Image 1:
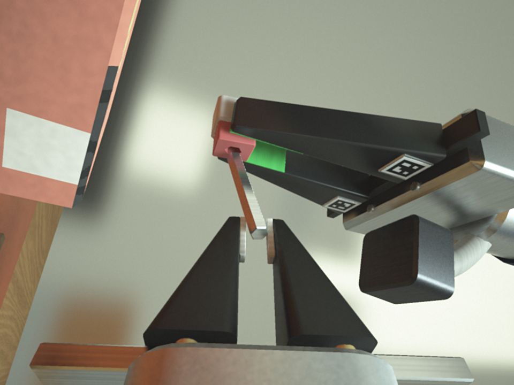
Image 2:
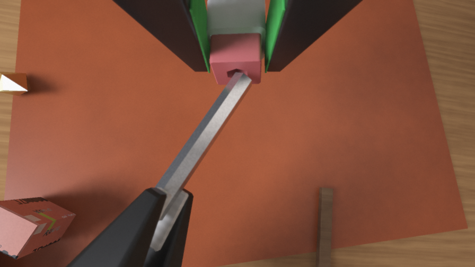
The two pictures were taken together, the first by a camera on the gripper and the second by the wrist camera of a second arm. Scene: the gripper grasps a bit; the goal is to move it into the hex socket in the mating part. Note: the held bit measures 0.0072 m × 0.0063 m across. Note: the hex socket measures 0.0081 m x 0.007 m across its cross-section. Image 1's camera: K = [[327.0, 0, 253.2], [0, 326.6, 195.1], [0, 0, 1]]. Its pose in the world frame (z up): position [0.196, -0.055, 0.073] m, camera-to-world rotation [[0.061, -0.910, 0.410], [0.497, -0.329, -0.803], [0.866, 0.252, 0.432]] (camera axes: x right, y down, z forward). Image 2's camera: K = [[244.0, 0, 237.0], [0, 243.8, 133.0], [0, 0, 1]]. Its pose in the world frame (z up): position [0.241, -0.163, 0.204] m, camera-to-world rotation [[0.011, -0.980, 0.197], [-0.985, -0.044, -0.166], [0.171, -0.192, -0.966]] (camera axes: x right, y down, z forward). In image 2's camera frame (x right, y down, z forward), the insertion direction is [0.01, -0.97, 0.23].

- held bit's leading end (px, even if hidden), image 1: [233, 157]
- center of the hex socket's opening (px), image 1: [233, 150]
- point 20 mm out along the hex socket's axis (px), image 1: [230, 189]
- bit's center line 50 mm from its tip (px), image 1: [258, 230]
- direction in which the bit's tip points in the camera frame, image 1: [-0.22, -0.61, 0.76]
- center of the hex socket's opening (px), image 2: [237, 74]
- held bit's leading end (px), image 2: [244, 78]
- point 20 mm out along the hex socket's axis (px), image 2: [236, 130]
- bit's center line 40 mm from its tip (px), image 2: [175, 179]
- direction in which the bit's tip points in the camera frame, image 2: [0.52, -0.81, 0.27]
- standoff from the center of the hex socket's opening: 2.1 mm
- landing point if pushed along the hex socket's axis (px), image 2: [244, 72]
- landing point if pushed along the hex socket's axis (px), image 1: [234, 153]

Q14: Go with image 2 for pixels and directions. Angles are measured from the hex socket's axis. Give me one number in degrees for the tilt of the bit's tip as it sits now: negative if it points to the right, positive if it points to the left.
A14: -30.9°

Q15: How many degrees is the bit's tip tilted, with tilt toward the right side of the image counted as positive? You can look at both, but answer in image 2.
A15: 30.9°

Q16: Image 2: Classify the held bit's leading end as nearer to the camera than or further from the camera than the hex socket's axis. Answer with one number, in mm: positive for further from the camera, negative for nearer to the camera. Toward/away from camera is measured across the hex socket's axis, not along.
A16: -1.2

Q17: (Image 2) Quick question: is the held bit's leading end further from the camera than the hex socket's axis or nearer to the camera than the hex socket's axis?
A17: nearer

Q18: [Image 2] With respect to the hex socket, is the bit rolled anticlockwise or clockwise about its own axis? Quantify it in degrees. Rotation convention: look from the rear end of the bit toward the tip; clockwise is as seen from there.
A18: anticlockwise, 1.0°

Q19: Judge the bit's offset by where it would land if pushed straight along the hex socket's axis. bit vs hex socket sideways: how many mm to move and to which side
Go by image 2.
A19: 2.5 mm, left

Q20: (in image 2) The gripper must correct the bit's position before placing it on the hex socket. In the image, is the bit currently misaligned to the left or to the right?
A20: To the right

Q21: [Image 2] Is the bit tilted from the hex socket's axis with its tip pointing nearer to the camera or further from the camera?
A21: further

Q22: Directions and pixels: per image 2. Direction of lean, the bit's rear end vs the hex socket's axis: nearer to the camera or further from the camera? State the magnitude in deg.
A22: nearer, 5.8°
